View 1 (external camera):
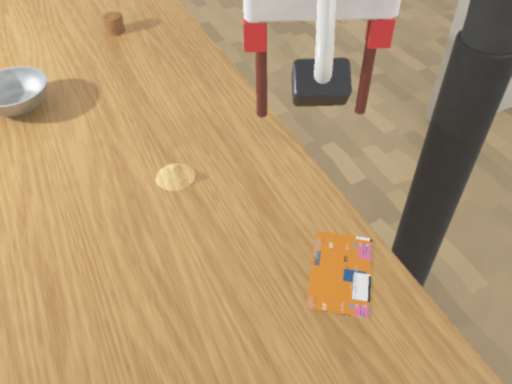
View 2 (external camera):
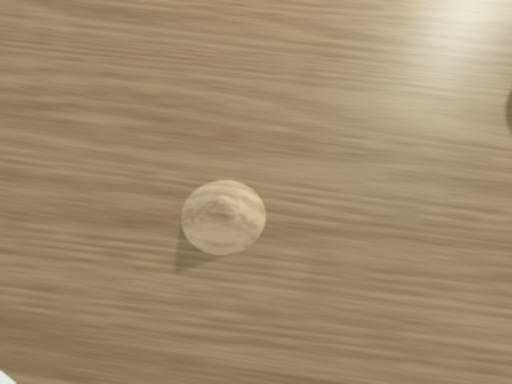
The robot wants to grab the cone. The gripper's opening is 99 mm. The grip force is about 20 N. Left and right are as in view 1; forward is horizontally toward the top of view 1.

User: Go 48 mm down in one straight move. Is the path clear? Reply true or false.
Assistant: false
